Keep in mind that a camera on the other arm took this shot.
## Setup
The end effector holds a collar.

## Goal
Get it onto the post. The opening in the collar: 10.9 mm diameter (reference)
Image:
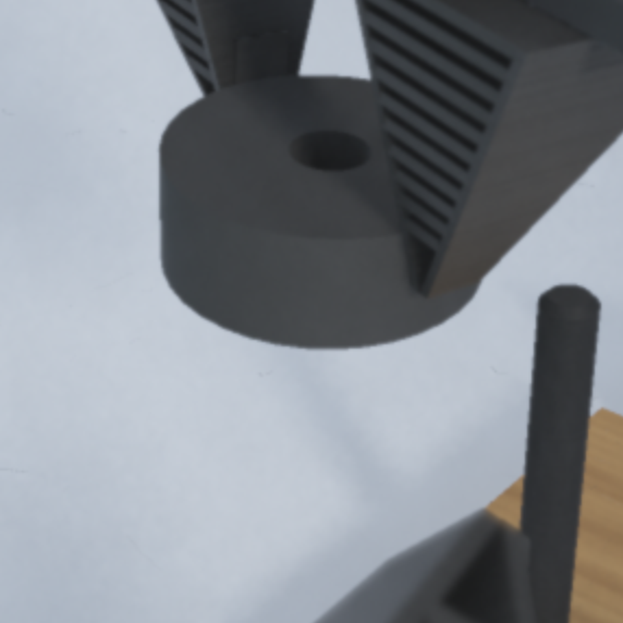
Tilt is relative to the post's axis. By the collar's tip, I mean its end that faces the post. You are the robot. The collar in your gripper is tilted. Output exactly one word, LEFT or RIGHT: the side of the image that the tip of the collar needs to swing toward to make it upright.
RIGHT
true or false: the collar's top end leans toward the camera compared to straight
true
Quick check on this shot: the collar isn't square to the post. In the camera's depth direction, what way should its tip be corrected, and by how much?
Toward the camera, 3°
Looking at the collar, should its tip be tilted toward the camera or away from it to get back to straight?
toward
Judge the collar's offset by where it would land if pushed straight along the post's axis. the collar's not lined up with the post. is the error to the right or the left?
to the left
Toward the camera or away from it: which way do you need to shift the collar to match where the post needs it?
Away
